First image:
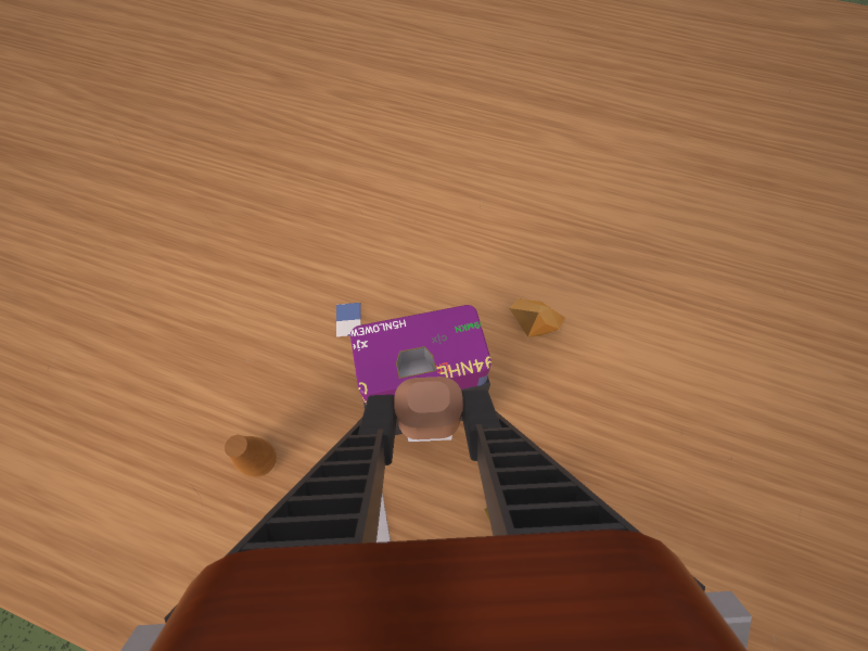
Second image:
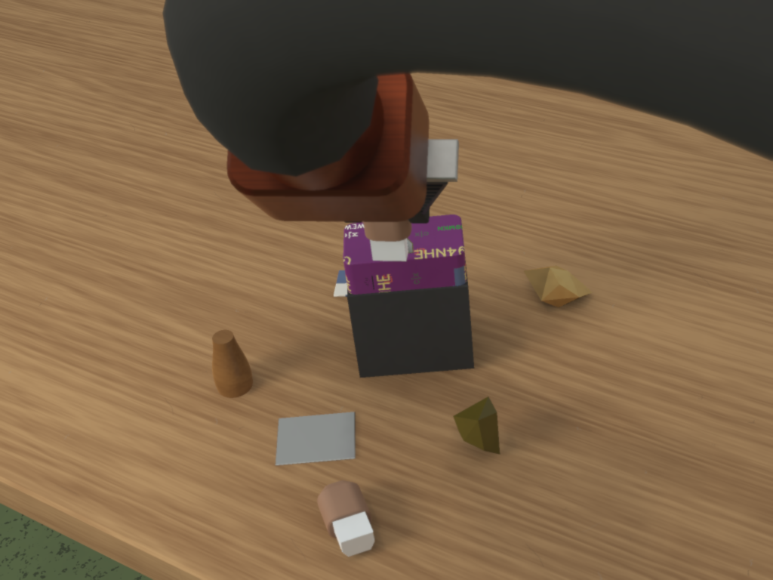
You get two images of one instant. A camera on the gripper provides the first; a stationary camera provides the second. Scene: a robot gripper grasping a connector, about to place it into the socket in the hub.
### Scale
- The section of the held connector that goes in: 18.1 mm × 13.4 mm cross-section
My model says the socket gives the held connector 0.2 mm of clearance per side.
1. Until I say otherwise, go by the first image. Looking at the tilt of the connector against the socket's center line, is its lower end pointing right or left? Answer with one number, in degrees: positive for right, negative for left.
0

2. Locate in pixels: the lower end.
(429, 425)

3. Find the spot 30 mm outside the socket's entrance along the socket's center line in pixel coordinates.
(412, 336)

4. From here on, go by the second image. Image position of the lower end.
(391, 253)

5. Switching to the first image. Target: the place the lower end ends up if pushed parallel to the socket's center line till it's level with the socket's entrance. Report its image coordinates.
(430, 439)

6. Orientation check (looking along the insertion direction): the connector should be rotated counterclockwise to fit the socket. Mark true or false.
True

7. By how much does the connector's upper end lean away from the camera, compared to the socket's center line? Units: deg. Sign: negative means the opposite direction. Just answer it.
-2

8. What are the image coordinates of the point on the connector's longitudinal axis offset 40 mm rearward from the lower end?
(428, 398)

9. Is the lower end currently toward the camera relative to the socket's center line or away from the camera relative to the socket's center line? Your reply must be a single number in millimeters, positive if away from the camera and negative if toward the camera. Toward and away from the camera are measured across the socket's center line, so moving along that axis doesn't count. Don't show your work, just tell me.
-41.1

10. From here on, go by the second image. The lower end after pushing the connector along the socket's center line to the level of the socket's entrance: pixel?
(396, 291)

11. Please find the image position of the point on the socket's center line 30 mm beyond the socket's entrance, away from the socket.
(391, 204)

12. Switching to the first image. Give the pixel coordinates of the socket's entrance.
(415, 361)

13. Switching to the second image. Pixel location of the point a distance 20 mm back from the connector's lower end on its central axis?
(387, 223)

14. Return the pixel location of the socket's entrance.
(396, 246)
